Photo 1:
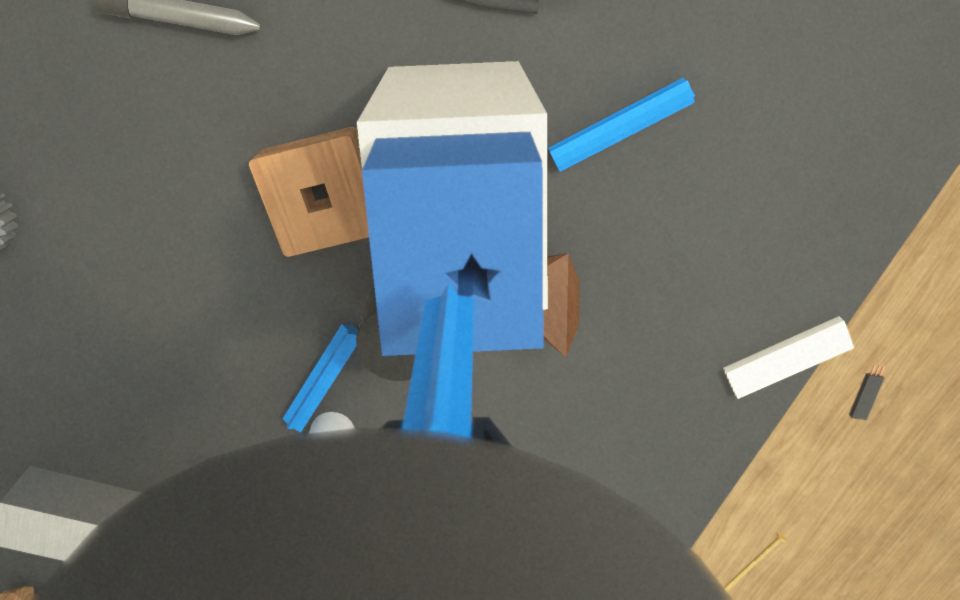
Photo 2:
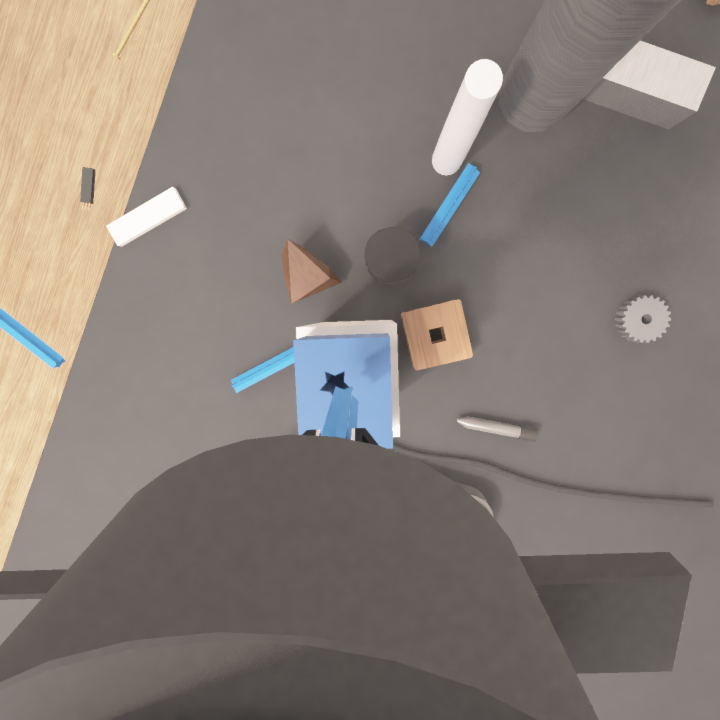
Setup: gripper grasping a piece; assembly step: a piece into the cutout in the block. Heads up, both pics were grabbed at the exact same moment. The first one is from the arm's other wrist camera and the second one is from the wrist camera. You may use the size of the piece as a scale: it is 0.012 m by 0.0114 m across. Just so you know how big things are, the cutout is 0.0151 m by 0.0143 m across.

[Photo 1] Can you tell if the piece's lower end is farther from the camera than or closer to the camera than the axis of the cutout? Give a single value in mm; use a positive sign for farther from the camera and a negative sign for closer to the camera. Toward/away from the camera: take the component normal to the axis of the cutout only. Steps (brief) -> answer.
Leading end at (450, 306), cutout at (472, 280)
Gap along the axis ≈ 20.5 mm
Pushed straight in, it lands at (450, 273)
Its miss has a component of 7.2 px closer to the camera
Scale that way ≈ 3.34 px/mm
Offset = 7.2 / 3.34 = 2.2 mm
Answer: -2.2

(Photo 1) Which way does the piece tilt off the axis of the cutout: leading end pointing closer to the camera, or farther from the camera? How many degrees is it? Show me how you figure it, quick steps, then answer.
If it were straight, the piece would be seen about 26° from end-on
It's seen about 23° from end-on
Its tail end leans 26 - 23 = 3° closer to the camera, so its leading end points farther from the camera
Answer: farther, 3°

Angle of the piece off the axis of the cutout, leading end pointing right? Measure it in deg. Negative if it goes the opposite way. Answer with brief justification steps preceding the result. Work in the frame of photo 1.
Leading end at (450, 306)
50 mm back along its center line: (439, 408)
If it were straight, that would be at (448, 420)
The difference has a component of 7.9 px left
At about 5.32 px/mm, that's 7.9 / 5.32 = 1.5 mm
Its tail end leans asin(1.5 / 50) = 2° that way, so its leading end points right
Answer: 2
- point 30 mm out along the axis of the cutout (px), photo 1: (475, 331)
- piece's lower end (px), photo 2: (344, 397)
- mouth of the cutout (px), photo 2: (335, 384)
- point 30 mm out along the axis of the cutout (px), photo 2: (328, 396)
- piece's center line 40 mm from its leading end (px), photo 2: (339, 426)
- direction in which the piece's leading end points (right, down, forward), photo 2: [0.01, -0.16, 0.99]
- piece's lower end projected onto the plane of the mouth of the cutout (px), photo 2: (347, 389)
